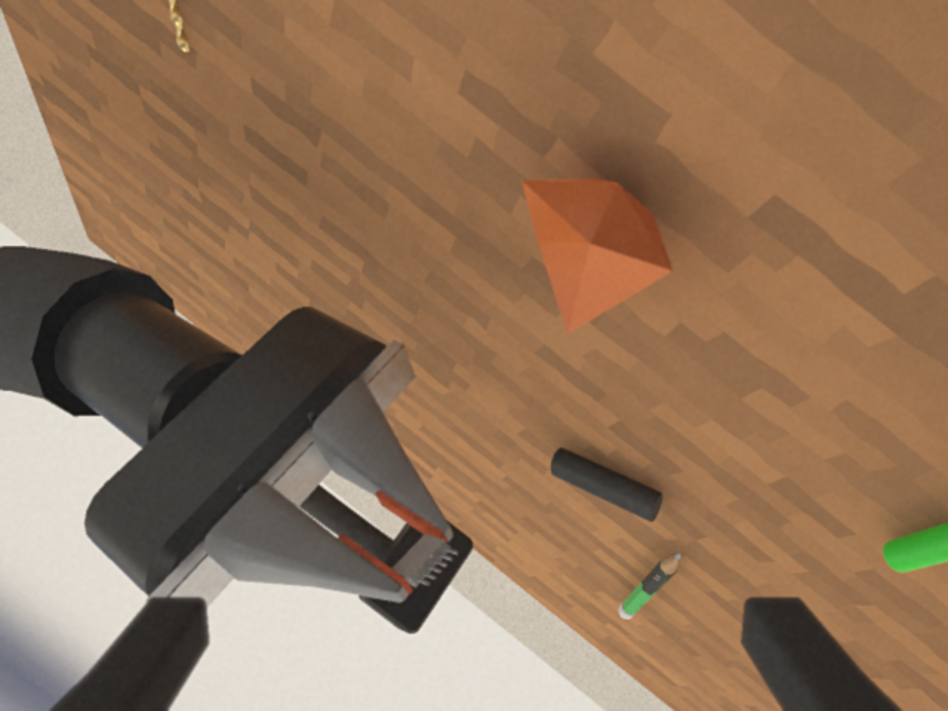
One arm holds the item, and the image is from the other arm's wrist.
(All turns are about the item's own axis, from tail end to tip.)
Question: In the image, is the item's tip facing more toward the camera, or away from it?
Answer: Toward
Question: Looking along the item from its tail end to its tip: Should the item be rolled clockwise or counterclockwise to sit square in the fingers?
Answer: Clockwise
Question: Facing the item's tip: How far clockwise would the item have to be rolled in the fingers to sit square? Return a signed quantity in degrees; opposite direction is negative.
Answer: -6
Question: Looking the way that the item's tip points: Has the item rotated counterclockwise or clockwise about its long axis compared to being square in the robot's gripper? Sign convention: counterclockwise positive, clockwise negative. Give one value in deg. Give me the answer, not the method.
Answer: +6
